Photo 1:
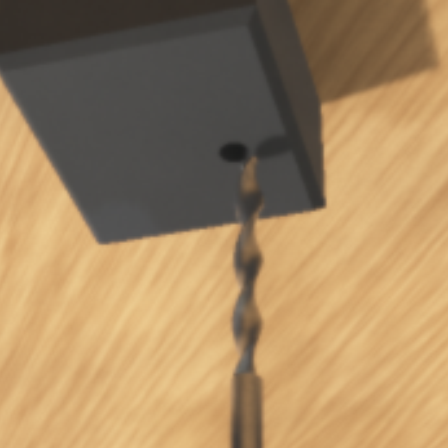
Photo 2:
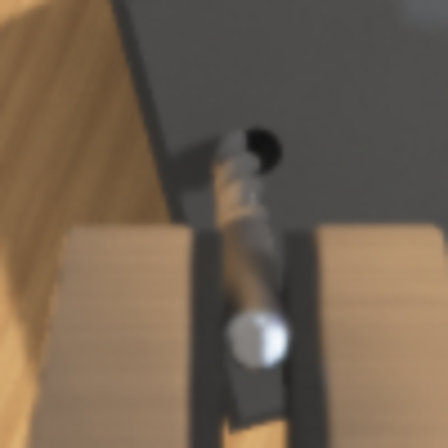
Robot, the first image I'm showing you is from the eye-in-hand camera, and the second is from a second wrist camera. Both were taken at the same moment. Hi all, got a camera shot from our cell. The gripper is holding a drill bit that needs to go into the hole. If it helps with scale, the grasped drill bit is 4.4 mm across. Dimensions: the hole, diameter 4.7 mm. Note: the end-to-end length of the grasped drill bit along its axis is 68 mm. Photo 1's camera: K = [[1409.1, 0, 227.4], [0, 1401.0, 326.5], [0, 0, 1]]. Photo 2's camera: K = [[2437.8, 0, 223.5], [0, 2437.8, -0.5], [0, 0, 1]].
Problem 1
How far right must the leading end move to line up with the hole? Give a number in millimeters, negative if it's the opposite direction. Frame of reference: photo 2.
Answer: 2.3

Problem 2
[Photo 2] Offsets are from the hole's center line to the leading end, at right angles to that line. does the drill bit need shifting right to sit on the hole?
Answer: yes

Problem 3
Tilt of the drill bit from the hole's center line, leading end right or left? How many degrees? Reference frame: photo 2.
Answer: Left, 1.1°
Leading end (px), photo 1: [249, 165]
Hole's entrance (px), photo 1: [234, 152]
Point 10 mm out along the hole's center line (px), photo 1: [234, 205]
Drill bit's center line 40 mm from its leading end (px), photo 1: [246, 393]
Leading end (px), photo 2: [234, 152]
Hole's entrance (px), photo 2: [258, 151]
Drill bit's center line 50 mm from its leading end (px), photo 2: [249, 278]
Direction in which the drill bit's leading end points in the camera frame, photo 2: [-0.02, -0.13, 0.99]
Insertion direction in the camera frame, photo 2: [0.00, -0.12, 0.99]
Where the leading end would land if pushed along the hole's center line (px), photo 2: [234, 148]
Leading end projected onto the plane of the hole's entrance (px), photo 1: [249, 154]

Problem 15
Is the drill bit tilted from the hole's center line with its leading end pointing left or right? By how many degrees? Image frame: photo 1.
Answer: Right, 1.1°
